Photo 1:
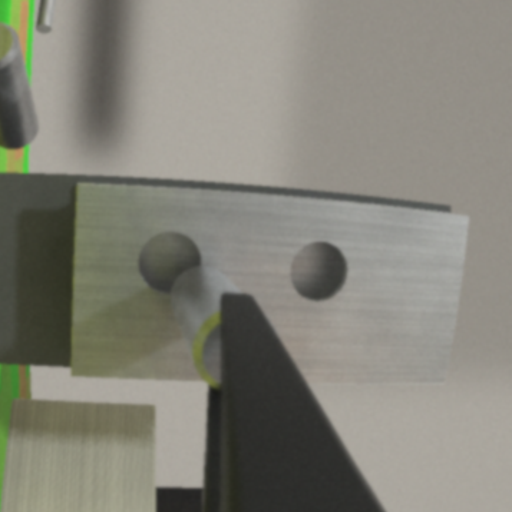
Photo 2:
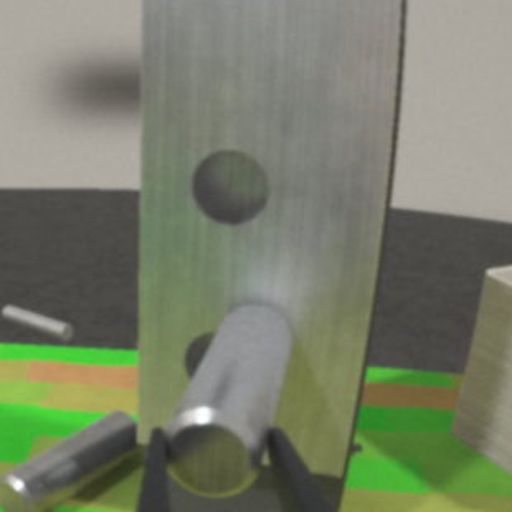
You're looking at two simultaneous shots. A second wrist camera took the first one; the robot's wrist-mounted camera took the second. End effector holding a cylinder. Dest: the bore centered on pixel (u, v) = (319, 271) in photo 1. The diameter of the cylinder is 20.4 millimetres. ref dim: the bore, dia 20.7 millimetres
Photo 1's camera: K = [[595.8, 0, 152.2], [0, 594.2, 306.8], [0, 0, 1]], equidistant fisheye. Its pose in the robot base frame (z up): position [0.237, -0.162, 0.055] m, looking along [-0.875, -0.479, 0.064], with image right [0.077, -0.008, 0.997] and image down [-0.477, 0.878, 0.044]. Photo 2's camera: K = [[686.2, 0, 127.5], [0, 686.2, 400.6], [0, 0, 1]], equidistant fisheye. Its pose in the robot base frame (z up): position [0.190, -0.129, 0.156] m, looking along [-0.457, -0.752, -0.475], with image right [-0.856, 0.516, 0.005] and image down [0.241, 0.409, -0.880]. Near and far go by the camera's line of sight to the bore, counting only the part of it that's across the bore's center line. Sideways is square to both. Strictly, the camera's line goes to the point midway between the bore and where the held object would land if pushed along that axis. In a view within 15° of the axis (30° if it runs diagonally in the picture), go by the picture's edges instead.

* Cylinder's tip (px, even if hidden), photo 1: [200, 295]
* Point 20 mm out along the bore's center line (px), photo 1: [340, 282]
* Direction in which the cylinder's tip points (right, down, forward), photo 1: [-0.05, -0.22, 0.97]
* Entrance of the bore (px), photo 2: [229, 188]
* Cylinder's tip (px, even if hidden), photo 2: [256, 337]
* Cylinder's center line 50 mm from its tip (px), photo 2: [222, 424]
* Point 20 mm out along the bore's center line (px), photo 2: [215, 203]
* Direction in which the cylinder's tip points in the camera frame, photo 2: [0.31, -0.45, 0.84]
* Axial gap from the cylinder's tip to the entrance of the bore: 0.13 cm
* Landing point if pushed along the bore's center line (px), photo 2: [257, 335]
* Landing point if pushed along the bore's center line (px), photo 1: [200, 295]

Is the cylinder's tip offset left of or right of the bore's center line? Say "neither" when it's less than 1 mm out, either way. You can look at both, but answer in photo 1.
Left

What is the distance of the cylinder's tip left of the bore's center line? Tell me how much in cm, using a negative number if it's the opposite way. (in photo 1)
4.08

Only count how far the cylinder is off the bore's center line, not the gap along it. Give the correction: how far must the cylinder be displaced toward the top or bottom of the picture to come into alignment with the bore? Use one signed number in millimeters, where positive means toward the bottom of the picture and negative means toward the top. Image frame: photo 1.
-7.8 mm

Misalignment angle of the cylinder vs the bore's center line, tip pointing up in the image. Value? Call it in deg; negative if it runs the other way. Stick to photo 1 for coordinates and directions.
0

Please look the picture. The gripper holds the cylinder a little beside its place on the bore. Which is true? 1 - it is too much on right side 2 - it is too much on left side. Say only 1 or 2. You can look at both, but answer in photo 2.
1
